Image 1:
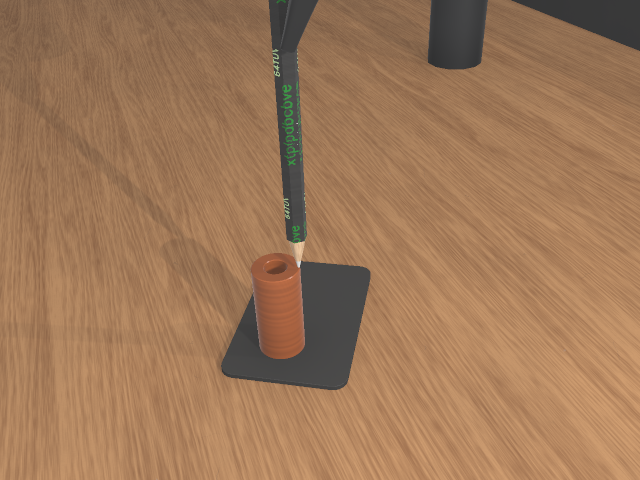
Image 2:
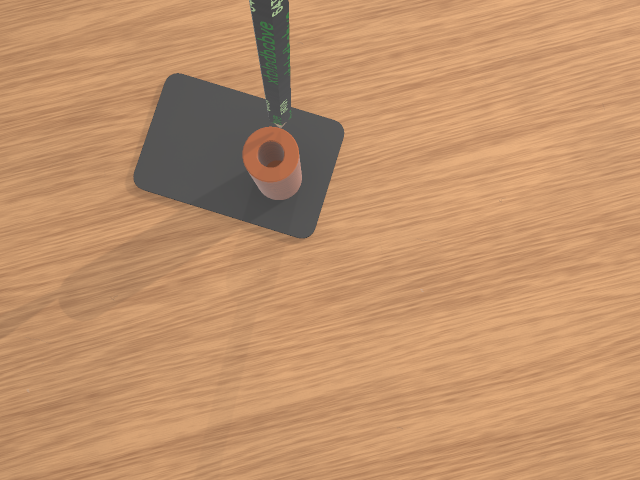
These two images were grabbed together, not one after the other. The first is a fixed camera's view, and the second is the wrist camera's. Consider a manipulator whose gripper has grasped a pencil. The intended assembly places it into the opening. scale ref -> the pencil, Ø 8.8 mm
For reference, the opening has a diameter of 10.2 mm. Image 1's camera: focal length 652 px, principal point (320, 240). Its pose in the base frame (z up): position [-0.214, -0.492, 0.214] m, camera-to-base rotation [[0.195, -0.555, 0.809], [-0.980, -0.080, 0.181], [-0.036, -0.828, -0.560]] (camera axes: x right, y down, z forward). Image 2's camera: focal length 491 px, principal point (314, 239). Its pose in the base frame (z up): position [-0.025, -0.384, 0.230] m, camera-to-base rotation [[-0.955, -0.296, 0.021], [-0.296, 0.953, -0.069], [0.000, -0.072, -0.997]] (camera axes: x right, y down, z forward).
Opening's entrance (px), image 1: (275, 266)
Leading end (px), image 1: (298, 266)
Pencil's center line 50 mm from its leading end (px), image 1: (292, 164)
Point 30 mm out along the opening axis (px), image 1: (269, 207)
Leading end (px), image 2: (280, 127)
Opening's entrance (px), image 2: (270, 154)
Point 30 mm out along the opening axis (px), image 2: (262, 131)
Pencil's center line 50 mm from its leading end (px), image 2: (275, 72)
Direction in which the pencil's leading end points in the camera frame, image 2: [-0.04, 0.07, 1.00]
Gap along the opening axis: 2 mm
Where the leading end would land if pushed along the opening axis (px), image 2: (280, 128)
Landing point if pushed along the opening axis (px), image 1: (298, 269)
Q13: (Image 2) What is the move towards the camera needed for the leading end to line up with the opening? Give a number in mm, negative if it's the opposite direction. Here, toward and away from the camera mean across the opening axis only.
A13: 8
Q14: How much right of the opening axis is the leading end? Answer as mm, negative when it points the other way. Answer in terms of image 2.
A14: 6
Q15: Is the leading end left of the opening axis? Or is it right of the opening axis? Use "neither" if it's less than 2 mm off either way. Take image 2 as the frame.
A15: Right
